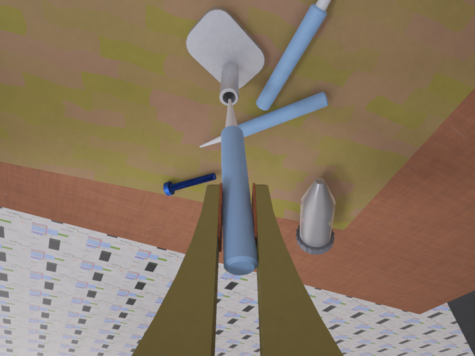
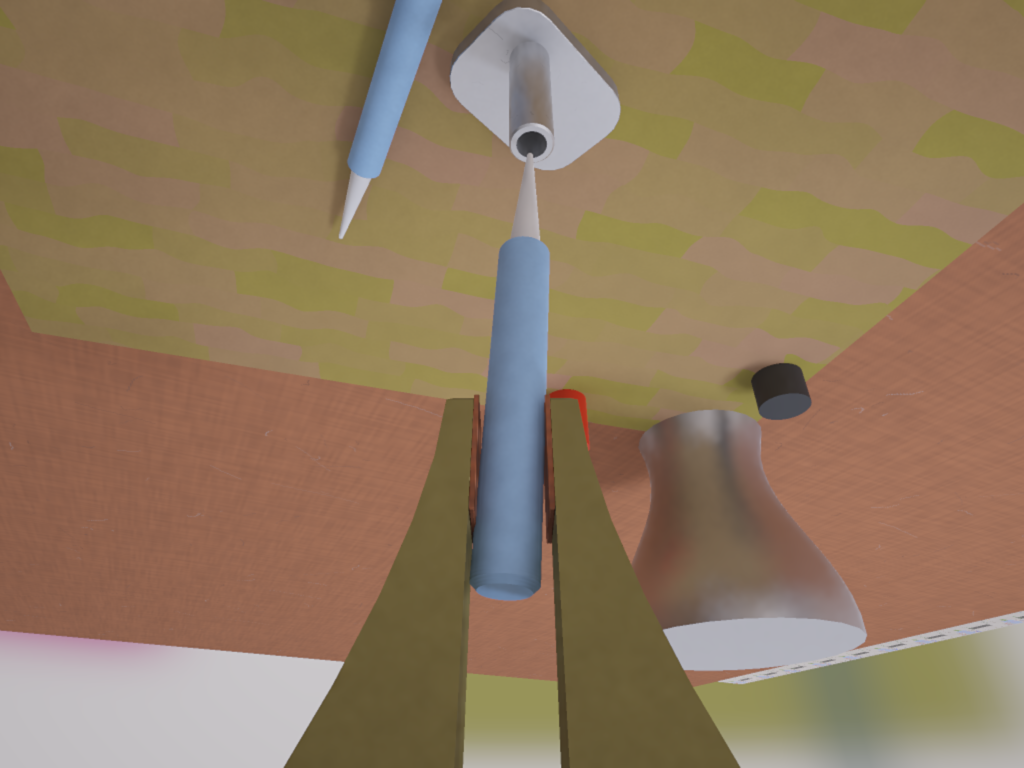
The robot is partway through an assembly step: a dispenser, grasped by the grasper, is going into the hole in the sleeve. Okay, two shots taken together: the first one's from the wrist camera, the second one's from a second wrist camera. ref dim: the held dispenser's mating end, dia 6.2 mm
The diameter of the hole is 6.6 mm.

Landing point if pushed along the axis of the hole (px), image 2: (529, 146)
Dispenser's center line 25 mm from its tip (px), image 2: (525, 238)
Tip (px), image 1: (229, 99)
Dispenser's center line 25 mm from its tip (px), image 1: (231, 128)
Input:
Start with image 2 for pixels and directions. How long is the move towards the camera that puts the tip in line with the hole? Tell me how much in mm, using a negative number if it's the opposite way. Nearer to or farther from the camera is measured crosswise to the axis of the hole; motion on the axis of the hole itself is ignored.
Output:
0
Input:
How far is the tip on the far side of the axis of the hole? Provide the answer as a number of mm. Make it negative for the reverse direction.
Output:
0
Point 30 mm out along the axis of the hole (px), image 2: (534, 244)
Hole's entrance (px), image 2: (531, 144)
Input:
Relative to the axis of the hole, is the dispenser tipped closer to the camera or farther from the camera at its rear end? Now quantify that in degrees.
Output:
0°
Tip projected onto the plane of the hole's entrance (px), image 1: (229, 96)
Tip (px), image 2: (529, 155)
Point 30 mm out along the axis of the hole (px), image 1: (227, 132)
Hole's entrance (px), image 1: (229, 97)
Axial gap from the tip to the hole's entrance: 3 mm
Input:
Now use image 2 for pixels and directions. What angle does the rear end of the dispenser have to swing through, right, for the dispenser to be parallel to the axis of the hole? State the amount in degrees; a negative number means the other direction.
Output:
3
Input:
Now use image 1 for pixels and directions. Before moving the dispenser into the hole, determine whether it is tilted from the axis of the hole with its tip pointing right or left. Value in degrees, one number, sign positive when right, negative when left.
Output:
-3
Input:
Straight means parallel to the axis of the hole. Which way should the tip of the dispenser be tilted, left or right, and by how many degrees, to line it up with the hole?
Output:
Right, 3 degrees
